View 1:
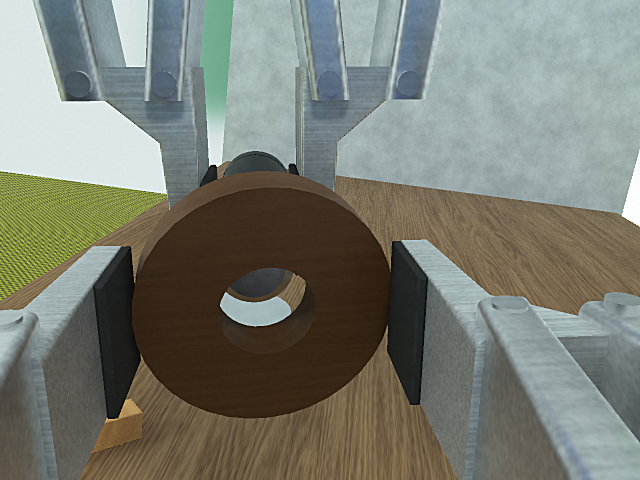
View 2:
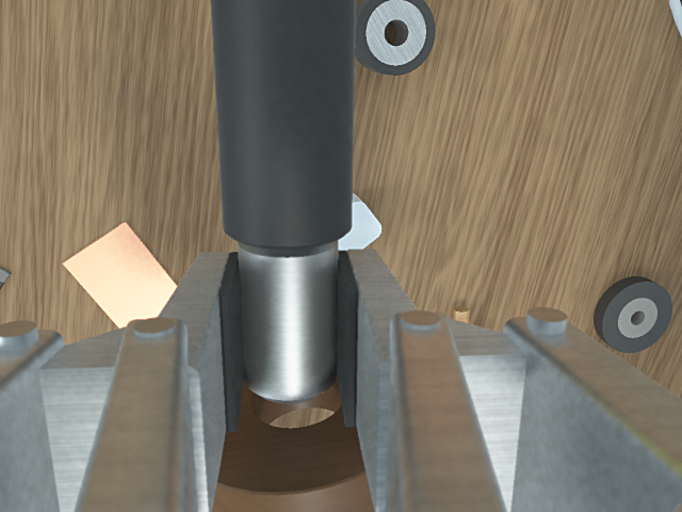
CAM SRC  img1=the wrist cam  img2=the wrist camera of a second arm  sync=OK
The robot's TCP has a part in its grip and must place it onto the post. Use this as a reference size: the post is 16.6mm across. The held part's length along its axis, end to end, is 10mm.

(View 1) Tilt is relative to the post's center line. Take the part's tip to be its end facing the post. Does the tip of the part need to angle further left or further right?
Further right

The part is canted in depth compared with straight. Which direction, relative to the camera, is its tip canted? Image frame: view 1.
Toward the camera

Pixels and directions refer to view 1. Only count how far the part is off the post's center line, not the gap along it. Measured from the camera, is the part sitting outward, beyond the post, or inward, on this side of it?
Outward

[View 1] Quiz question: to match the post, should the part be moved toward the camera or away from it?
Toward it

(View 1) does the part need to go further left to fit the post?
yes

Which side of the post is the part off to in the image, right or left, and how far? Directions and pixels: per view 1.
Right, 1.5 mm
